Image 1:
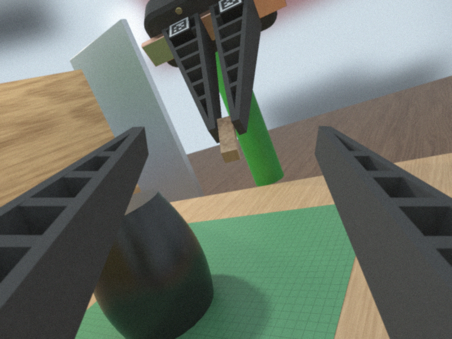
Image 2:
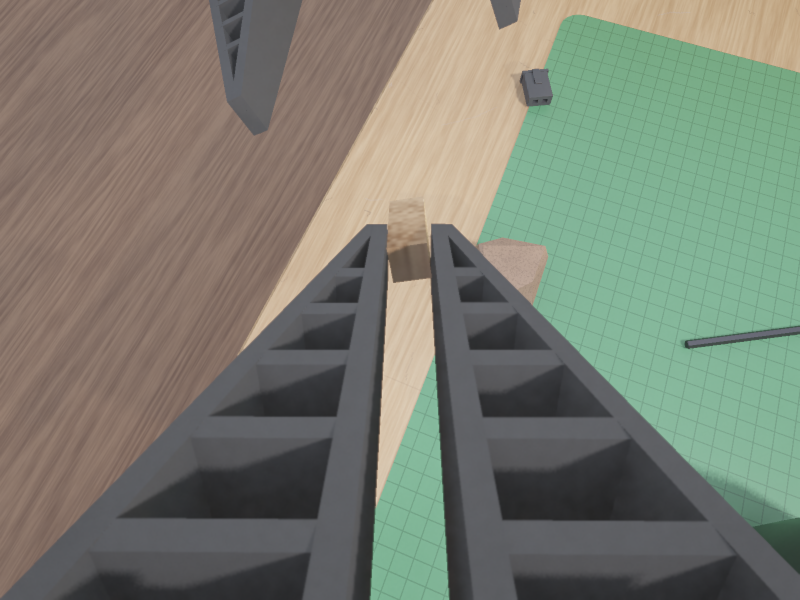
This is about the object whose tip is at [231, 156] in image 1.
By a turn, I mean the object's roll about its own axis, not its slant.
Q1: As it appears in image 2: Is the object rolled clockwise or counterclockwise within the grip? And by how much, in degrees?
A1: Counterclockwise, 8.4°
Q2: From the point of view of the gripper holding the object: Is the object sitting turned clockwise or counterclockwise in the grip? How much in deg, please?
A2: Counterclockwise, 8.4°
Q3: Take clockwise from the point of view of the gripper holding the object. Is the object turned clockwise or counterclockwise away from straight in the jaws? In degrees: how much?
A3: Counterclockwise, 8.4°
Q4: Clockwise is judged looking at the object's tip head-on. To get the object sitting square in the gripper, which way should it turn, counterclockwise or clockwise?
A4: Counterclockwise
